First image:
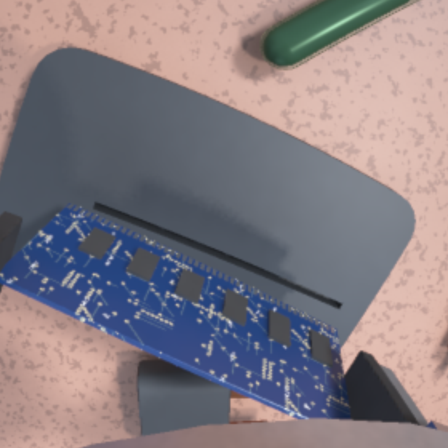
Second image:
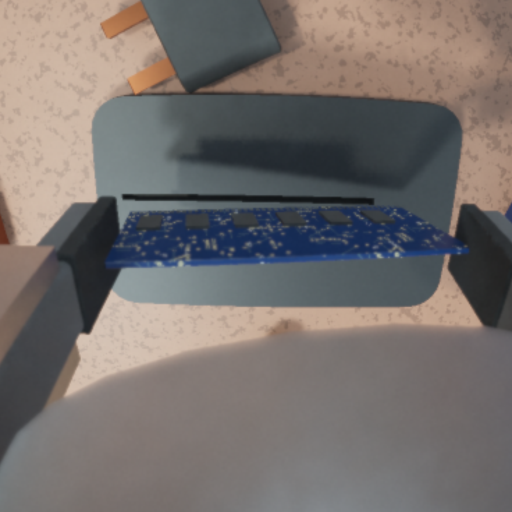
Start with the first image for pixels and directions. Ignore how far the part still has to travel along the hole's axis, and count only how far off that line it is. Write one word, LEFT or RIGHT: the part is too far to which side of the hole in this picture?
LEFT
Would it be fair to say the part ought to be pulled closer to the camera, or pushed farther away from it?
pushed
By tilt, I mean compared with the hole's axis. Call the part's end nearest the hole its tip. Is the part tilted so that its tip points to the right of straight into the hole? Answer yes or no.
yes
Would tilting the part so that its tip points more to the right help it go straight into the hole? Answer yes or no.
no
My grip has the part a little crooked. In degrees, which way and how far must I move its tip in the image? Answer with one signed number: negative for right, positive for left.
10°
